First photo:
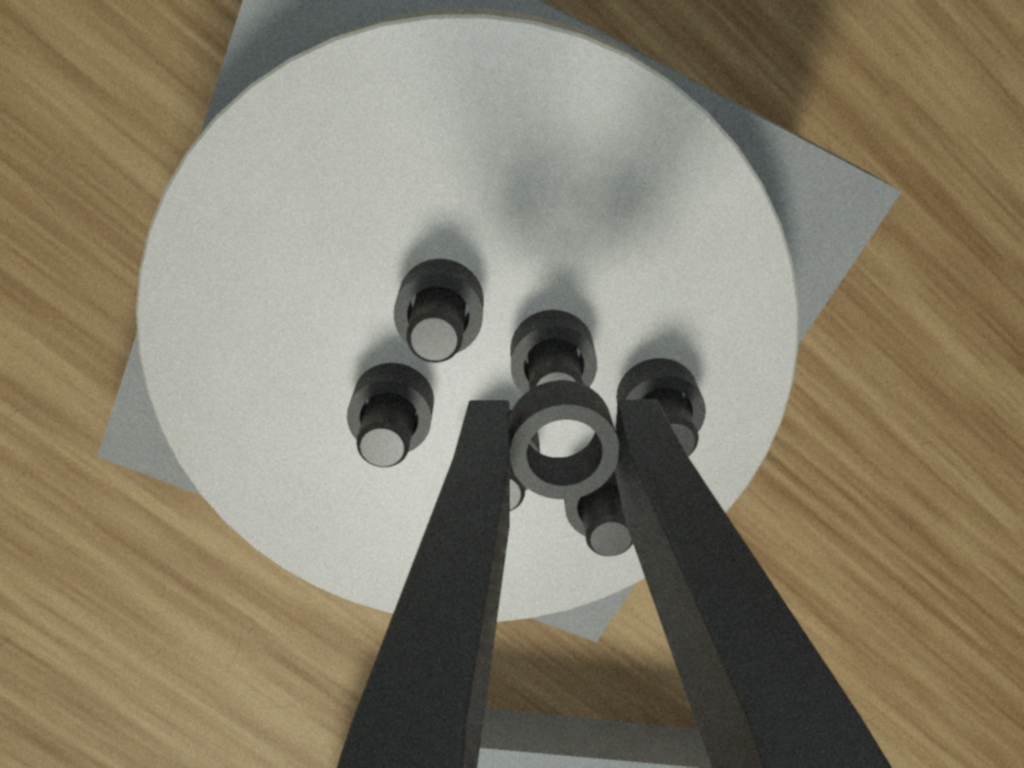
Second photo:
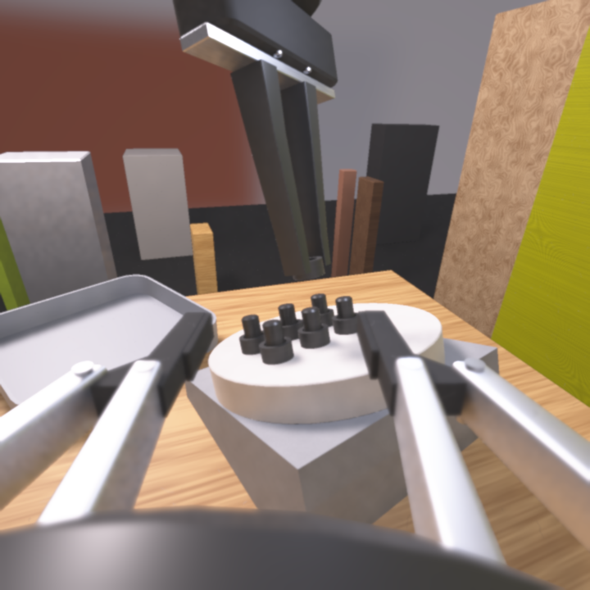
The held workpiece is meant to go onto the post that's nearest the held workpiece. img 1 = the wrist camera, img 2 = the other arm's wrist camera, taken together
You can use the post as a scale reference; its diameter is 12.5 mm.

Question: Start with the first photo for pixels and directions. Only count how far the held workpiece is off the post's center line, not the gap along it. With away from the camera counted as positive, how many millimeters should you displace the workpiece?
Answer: 3.4 mm
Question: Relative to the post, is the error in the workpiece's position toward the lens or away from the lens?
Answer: Toward the lens
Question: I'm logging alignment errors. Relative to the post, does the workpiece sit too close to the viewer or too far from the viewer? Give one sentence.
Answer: It sits too close to the viewer.
